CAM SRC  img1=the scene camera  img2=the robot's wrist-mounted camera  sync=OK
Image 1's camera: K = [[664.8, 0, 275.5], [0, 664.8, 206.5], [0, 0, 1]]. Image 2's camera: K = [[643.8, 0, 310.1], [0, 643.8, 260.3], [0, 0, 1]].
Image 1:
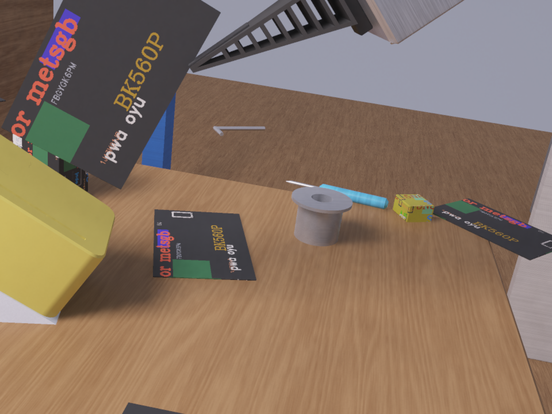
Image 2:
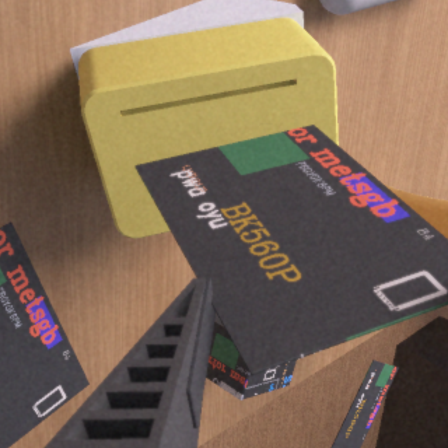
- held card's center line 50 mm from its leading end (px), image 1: (116, 56)
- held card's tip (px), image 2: (228, 145)
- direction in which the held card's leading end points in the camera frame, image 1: [-0.52, 0.80, 0.29]
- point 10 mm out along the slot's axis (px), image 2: (217, 110)
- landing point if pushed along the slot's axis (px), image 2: (213, 113)
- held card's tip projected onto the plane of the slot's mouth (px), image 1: (32, 198)

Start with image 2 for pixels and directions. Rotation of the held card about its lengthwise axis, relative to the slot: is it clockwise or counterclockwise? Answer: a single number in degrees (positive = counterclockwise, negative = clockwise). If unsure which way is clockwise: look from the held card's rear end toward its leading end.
-3
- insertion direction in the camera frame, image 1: [-0.64, 0.73, 0.24]
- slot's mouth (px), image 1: (29, 203)
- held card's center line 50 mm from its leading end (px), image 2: (303, 232)
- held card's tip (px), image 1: (62, 159)

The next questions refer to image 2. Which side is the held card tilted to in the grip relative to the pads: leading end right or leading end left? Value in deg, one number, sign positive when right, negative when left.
-25
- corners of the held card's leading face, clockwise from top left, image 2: (139, 163), (309, 125), (309, 128), (140, 166)

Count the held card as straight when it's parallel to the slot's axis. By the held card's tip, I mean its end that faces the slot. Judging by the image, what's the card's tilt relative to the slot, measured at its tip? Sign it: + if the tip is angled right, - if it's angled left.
-8°
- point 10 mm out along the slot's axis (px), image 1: (42, 186)

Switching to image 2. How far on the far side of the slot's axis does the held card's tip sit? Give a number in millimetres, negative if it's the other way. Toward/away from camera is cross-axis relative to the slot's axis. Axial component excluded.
5

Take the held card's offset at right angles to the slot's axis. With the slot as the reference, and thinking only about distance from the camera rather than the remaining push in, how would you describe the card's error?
Further from the camera than the target
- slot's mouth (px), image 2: (211, 97)
